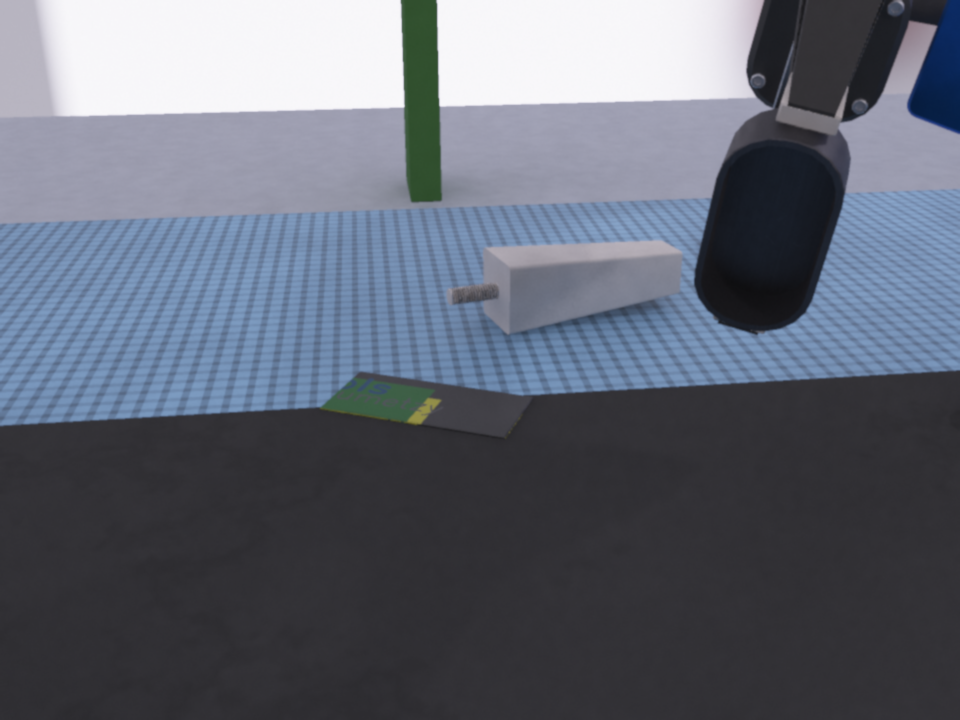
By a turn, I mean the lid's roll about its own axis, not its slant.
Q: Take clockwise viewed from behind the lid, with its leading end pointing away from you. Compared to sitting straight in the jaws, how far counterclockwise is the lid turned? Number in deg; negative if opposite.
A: -3

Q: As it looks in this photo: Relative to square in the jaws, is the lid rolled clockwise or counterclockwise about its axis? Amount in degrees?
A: Counterclockwise, 3°

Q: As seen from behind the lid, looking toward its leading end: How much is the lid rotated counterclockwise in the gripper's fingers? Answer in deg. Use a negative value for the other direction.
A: -3
